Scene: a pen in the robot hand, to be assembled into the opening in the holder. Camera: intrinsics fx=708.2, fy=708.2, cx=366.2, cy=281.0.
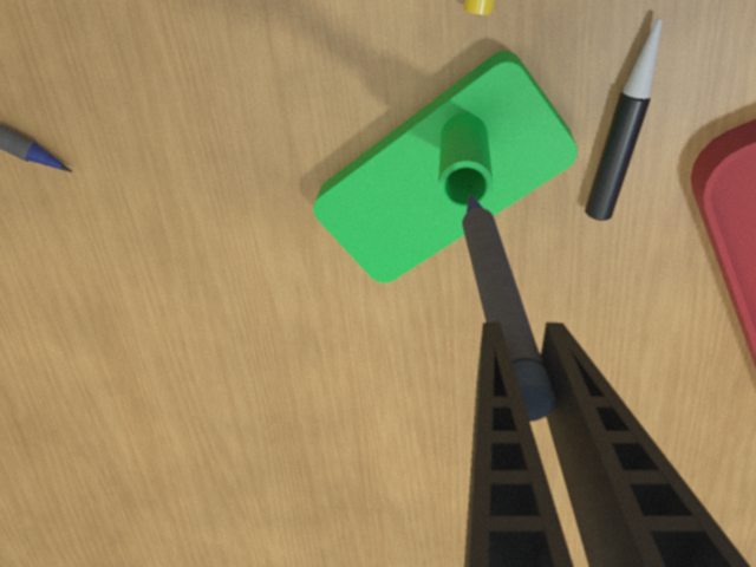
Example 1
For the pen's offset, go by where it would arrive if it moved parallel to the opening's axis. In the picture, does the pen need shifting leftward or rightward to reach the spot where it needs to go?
It needs shifting leftward.
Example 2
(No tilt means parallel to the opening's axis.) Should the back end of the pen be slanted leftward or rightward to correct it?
It should be slanted leftward.
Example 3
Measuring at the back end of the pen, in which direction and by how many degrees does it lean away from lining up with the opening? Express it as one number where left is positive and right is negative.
-6°
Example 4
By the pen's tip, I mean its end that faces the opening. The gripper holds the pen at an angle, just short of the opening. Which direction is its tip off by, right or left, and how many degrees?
Left, 6 degrees
